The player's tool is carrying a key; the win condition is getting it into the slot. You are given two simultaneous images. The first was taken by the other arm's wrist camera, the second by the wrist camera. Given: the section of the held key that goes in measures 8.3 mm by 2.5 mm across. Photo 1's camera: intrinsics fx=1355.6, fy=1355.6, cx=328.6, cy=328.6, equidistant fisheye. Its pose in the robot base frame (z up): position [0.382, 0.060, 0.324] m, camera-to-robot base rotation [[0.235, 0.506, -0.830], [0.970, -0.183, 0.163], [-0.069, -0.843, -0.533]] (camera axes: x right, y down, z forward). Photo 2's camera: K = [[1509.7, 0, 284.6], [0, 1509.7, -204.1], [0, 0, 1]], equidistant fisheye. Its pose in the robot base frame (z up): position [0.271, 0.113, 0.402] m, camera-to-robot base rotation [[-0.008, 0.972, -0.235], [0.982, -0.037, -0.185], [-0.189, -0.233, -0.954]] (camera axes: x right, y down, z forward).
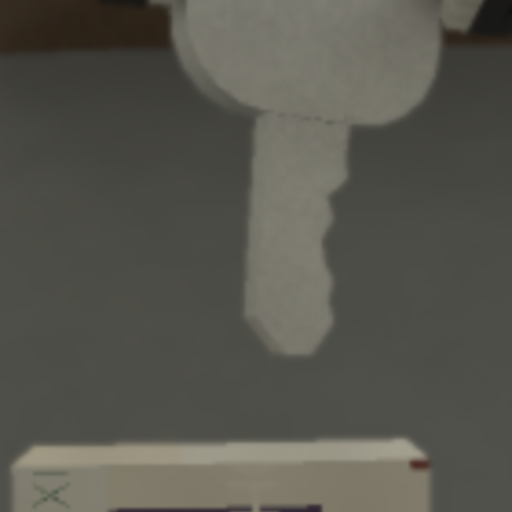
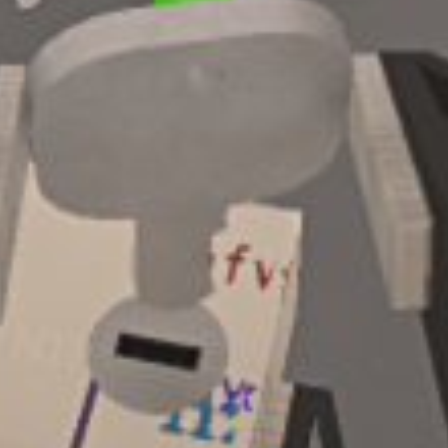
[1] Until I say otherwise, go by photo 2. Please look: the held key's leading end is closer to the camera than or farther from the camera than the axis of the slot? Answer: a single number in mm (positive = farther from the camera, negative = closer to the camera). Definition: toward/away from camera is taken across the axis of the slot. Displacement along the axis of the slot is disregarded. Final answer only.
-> +1.7
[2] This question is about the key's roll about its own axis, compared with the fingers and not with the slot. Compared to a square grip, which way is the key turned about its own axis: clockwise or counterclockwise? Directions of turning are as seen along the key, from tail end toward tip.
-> Counterclockwise
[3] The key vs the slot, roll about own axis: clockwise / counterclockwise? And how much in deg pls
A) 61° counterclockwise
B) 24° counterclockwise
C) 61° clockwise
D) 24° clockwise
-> B
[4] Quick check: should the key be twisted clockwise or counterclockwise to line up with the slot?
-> clockwise
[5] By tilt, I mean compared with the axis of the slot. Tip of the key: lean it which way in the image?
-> Right
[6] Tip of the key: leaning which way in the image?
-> Left
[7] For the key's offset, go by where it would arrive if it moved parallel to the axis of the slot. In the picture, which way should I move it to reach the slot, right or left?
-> left
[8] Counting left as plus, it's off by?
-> -2.3 mm
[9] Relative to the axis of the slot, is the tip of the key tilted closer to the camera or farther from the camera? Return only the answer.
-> Farther
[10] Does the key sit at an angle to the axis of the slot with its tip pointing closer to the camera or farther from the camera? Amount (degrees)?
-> 4° farther
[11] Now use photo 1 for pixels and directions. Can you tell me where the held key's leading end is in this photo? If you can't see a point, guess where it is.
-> (291, 354)
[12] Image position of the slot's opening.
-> (274, 443)
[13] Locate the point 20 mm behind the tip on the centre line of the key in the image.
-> (304, 126)
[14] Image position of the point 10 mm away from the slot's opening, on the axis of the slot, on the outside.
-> (271, 325)
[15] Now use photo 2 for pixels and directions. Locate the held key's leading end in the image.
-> (177, 298)
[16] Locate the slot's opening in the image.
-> (157, 352)
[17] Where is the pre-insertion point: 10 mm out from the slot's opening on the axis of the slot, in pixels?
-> (153, 303)
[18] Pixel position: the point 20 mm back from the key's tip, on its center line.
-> (183, 197)
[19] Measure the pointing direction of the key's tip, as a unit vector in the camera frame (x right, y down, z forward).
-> [-0.09, 0.71, 0.70]
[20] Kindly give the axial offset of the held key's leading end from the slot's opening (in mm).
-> 7.7
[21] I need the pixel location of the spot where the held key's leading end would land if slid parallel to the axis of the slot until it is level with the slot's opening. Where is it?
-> (179, 336)
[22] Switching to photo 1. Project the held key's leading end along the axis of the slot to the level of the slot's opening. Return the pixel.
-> (293, 443)
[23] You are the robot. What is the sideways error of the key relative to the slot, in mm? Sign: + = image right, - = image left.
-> +1.6 mm
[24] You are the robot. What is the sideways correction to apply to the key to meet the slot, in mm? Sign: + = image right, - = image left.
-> -1.6 mm
